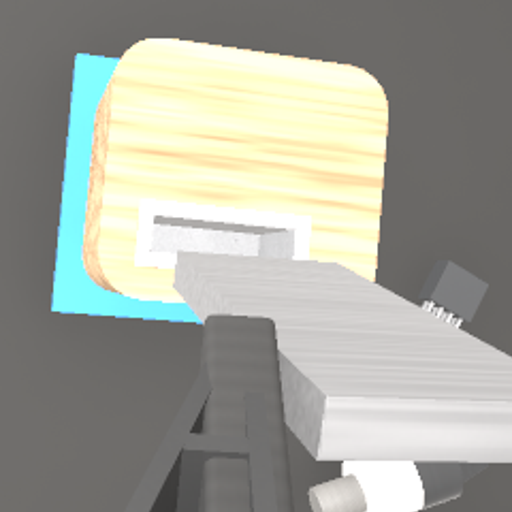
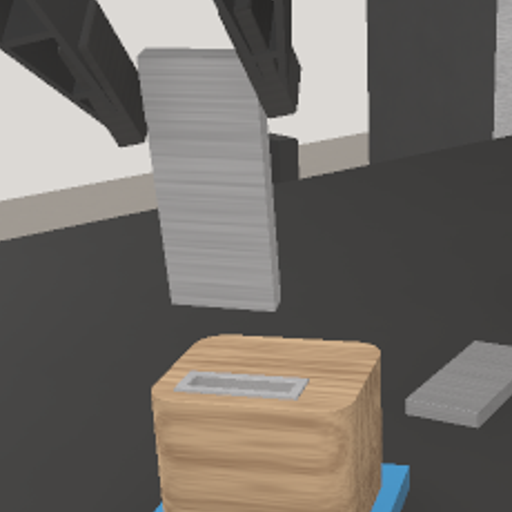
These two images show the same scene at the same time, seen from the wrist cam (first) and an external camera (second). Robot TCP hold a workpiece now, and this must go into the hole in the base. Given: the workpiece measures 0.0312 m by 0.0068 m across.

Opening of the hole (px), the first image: (225, 240)
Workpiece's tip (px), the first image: (256, 274)
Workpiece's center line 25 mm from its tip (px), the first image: (302, 309)
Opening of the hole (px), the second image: (241, 383)
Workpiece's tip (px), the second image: (226, 302)
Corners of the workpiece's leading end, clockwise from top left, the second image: (179, 292), (281, 300), (275, 312), (171, 304)
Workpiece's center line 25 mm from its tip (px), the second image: (217, 224)
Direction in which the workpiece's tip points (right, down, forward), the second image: [0.07, 0.81, 0.59]
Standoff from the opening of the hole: 29 mm
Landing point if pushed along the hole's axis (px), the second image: (232, 392)
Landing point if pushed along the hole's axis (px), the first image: (220, 272)

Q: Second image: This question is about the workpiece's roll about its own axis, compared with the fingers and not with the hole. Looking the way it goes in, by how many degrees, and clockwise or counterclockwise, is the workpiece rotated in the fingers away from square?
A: It's rotated 2° clockwise away from square.

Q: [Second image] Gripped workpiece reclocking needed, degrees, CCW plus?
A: +2°

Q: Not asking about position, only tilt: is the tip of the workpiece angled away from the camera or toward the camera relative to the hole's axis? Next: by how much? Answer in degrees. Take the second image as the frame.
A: 12° away

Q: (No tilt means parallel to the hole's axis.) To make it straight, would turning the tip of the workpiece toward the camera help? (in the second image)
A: Yes

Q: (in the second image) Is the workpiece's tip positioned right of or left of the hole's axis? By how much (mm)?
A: 3 mm left

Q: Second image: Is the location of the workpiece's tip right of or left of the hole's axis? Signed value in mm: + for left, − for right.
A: 3

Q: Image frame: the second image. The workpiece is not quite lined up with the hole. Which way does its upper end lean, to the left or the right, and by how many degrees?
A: To the left, 2°

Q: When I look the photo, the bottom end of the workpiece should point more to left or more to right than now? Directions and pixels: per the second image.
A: left

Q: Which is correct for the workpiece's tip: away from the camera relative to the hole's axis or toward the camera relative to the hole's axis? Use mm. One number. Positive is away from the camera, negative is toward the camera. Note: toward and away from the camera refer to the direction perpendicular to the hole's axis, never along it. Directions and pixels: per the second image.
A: -7

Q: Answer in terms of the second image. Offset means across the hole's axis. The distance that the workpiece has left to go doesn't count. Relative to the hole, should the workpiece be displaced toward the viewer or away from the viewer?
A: Away from the viewer
